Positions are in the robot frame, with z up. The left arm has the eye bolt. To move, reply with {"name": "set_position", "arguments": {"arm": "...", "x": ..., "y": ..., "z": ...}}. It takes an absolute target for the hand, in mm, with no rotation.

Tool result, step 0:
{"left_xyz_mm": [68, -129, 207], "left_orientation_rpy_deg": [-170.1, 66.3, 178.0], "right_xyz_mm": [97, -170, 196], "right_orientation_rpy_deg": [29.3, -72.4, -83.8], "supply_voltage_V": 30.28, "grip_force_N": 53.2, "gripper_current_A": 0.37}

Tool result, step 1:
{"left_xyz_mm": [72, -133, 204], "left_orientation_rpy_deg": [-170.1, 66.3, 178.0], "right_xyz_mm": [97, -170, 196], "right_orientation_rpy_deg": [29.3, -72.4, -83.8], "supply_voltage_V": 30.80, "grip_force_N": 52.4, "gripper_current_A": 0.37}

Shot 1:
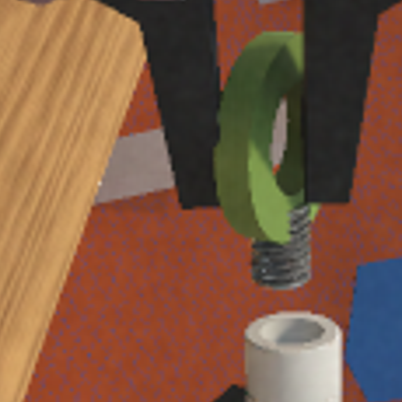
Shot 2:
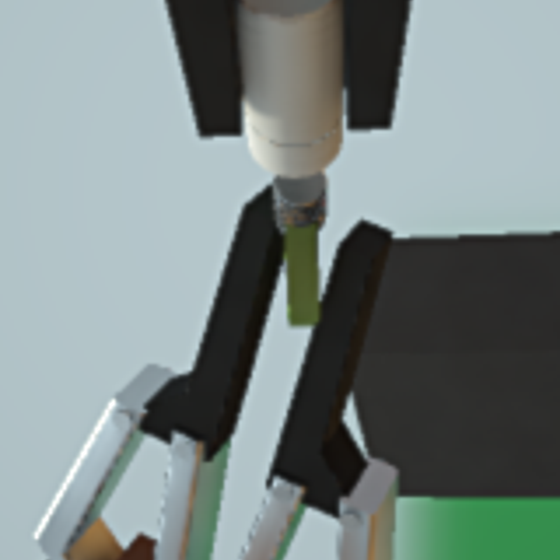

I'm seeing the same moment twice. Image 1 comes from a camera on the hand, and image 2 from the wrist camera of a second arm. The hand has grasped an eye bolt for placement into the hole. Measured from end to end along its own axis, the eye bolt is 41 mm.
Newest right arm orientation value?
[29.3, -72.4, -83.8]
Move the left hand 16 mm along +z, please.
{"name": "set_position", "arguments": {"arm": "left", "x": 72, "y": -133, "z": 220}}
